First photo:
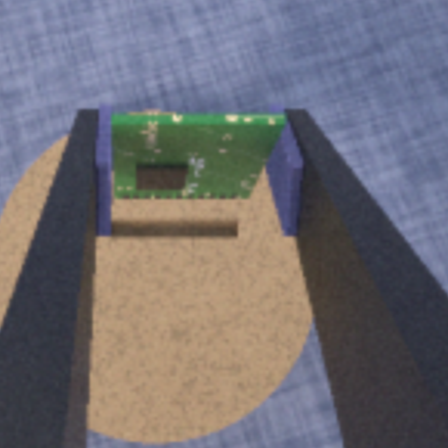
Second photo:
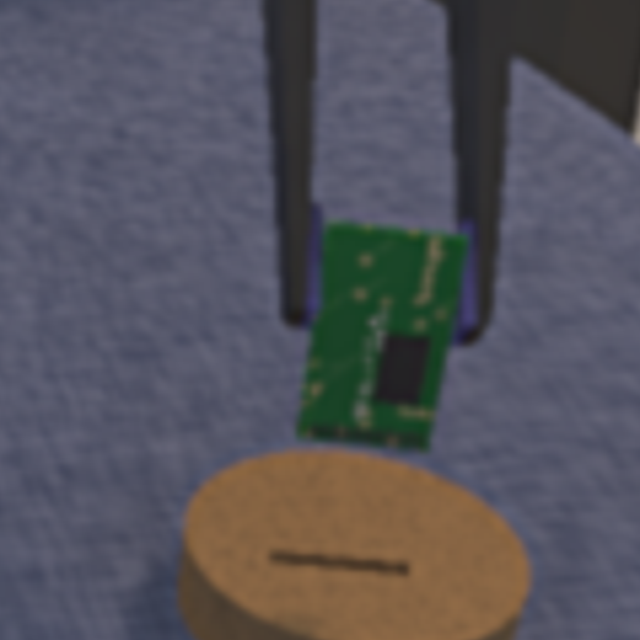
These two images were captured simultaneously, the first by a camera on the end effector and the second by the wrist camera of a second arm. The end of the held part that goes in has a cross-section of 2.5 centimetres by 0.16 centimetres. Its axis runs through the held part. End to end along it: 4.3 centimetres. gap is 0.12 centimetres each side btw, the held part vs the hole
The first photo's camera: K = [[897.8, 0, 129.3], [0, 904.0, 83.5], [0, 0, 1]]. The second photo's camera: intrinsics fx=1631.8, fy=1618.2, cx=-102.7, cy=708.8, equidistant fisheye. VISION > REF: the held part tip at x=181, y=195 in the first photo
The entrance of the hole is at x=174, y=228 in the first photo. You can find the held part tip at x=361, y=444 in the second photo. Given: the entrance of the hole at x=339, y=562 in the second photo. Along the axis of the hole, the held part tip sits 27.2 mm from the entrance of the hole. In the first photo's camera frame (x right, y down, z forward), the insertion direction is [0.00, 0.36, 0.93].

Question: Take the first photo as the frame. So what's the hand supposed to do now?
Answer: It's lined up and straight, so guide it straight in.
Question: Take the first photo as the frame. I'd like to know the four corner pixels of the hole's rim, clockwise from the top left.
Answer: x=111, y=220, x=237, y=219, x=238, y=237, x=111, y=238
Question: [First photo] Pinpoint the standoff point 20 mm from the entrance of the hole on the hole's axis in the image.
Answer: x=179, y=206
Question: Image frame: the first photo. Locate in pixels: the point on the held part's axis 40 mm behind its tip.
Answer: x=196, y=126
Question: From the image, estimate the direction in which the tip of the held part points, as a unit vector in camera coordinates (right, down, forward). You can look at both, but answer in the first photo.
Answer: [0.00, 0.36, 0.93]
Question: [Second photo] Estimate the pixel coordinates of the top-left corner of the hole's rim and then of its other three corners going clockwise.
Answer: x=269, y=550, x=407, y=563, x=409, y=575, x=270, y=562
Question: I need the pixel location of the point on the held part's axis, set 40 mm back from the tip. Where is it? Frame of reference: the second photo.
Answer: x=395, y=247
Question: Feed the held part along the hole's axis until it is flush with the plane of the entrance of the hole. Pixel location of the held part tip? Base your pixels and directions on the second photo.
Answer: x=339, y=564
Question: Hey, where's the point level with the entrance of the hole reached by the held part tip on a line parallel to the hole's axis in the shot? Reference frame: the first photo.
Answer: x=175, y=226
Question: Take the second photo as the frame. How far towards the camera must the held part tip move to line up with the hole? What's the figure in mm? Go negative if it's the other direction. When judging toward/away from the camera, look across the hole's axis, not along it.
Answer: -0.5
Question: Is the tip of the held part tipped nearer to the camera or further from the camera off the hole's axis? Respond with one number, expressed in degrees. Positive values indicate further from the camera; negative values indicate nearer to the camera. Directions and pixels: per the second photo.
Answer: 0
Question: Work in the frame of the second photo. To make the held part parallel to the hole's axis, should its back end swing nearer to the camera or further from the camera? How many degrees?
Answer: 0°
